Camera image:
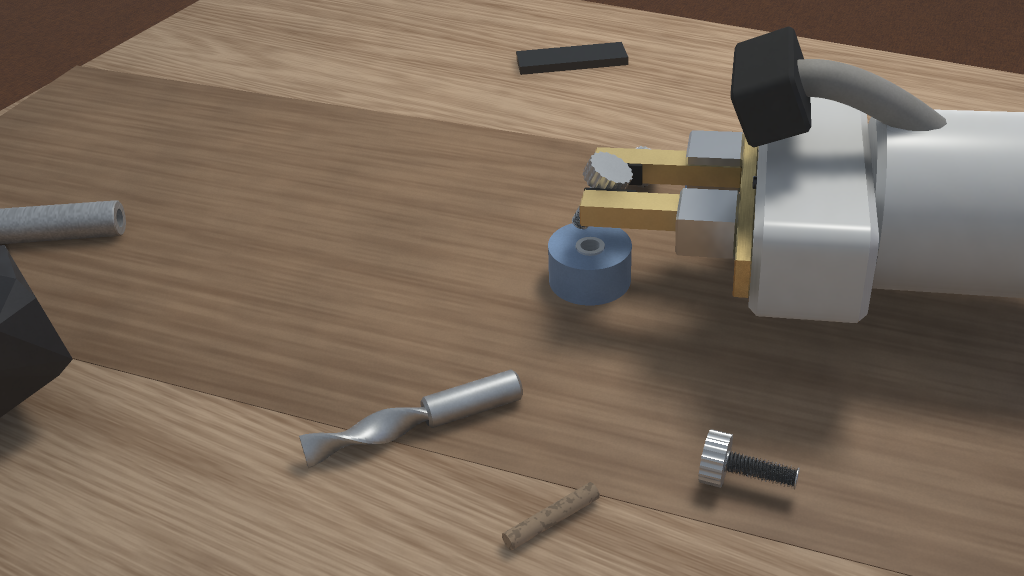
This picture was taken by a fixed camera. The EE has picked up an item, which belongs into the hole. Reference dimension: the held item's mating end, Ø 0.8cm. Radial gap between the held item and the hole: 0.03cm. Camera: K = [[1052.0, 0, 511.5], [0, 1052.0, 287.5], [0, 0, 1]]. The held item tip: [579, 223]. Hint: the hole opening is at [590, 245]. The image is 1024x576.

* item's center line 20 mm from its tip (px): [599, 189]
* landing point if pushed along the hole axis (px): [579, 244]
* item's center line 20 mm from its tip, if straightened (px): [579, 183]
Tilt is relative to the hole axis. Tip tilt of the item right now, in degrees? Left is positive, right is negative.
+24°
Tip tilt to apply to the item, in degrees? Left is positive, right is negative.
-24°
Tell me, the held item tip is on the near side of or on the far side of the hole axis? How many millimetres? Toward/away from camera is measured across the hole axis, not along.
0 mm
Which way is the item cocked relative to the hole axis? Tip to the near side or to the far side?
far side
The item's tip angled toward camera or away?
away
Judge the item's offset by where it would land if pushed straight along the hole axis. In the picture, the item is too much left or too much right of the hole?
Too much left
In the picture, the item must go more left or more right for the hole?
More right
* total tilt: 25°
